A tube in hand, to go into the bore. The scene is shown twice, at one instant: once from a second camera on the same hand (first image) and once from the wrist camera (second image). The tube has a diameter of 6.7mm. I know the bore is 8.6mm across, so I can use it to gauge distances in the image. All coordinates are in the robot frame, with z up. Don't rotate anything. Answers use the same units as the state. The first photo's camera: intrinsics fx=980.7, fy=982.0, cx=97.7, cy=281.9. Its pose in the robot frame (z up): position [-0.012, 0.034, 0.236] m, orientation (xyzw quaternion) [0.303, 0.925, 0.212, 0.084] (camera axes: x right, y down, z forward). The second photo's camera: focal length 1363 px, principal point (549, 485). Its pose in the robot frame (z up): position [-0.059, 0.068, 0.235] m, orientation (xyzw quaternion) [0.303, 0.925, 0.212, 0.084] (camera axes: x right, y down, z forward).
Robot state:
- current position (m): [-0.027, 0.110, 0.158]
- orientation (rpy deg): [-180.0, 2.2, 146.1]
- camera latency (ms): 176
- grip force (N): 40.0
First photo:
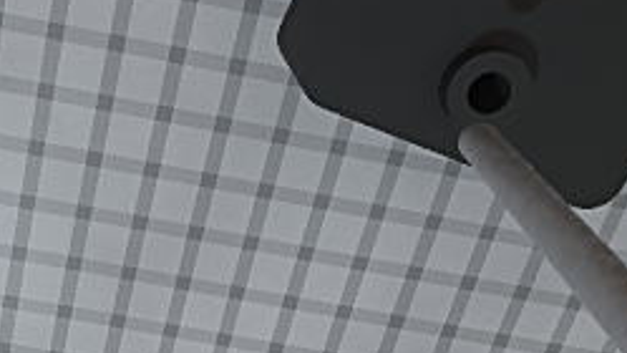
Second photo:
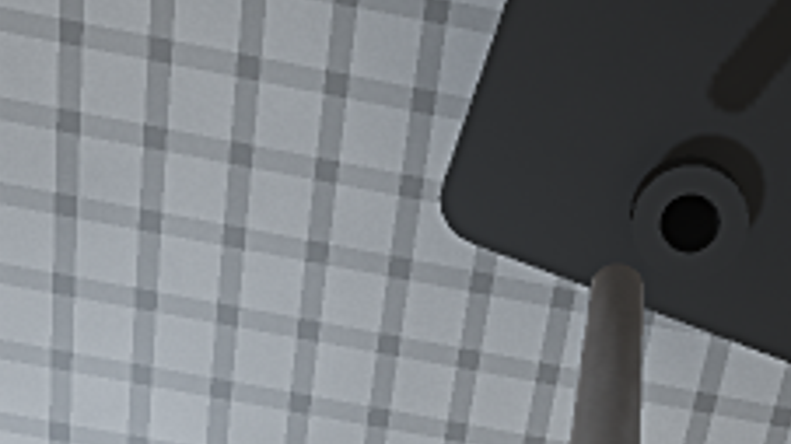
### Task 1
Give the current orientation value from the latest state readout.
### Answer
[-180.0, 2.2, 146.1]
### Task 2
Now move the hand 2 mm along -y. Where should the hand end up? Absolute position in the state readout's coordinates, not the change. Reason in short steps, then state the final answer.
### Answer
Now at [-0.027, 0.110, 0.158]
Move by [0.000, -0.002, 0.000]
x: -0.027 + 0.000 = -0.027
y: 0.110 - 0.002 = 0.108
z: 0.158 + 0.000 = 0.158
So: [-0.027, 0.108, 0.158]
